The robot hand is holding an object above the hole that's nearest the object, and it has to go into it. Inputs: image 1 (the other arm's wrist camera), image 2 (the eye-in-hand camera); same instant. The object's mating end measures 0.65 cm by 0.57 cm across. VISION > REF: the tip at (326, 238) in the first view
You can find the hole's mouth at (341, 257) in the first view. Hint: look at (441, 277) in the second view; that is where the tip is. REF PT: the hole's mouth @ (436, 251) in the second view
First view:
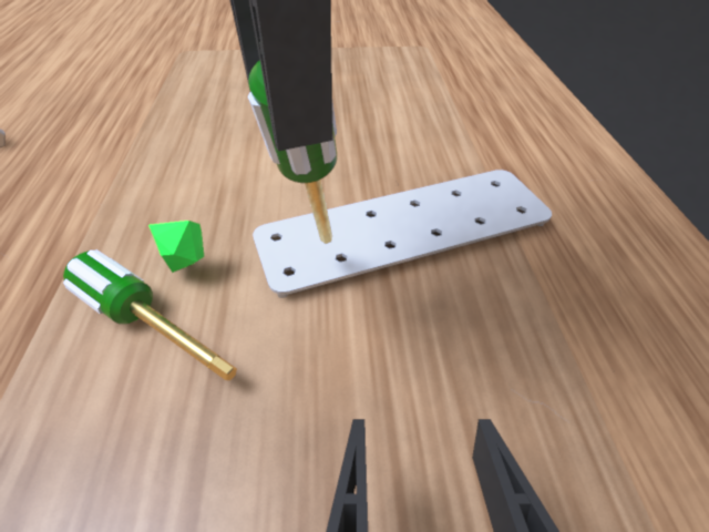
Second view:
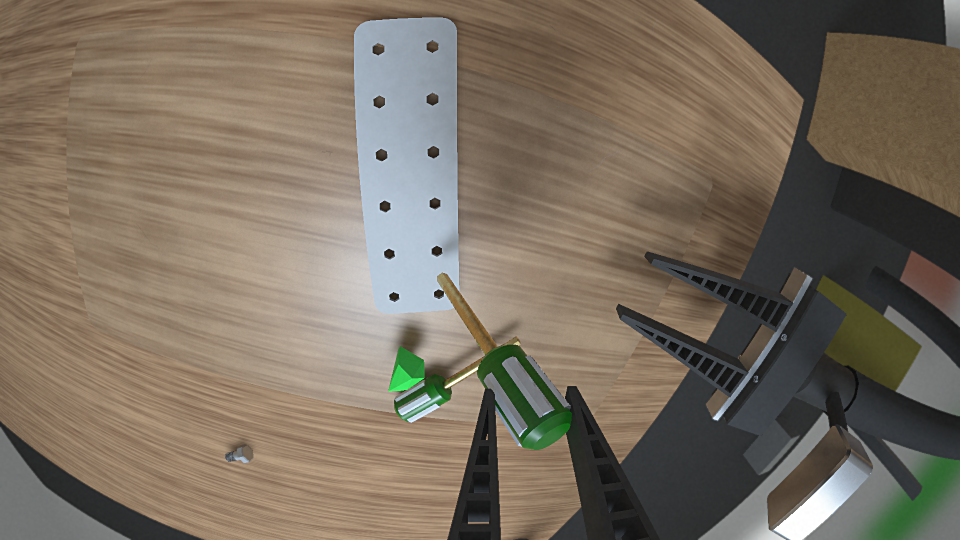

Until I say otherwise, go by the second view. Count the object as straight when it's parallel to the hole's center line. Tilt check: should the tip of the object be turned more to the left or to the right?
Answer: right

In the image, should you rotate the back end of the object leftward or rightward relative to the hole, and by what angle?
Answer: Leftward, 17°

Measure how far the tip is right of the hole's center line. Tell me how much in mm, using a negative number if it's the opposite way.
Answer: 1

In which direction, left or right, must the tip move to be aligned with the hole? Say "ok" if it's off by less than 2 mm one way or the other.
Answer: ok

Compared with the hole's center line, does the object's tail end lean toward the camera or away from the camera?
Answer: away

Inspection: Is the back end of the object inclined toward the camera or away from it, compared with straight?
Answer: The back end is inclined 12° away from the camera.

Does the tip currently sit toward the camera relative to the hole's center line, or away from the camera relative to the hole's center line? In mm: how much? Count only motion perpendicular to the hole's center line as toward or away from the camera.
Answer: 8 mm away

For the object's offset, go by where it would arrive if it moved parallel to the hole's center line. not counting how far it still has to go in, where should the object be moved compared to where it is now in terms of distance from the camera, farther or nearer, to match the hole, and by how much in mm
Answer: nearer, 8 mm
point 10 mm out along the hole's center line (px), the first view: (340, 243)
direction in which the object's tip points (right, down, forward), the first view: [0.05, 0.39, 0.92]
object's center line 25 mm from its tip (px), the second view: (461, 305)
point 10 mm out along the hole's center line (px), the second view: (437, 258)
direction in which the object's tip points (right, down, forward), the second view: [-0.45, -0.54, 0.71]
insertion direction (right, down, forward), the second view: [-0.15, -0.43, 0.89]
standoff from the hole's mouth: 17 mm
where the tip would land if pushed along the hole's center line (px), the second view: (439, 263)
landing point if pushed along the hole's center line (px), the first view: (328, 263)

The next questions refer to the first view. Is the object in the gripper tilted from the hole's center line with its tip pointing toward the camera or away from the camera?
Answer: away
